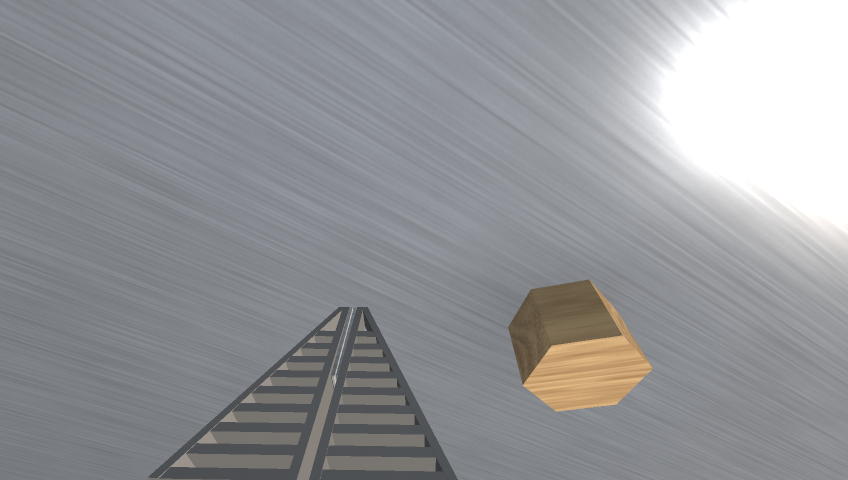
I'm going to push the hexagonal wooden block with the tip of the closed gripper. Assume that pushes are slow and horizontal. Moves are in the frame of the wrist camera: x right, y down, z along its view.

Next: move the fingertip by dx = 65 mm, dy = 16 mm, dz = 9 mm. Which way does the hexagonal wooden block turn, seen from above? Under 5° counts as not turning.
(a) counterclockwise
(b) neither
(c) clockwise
b

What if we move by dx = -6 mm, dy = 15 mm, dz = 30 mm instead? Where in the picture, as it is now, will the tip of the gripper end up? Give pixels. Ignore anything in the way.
(355, 336)

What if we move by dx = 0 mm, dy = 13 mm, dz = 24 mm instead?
(367, 333)
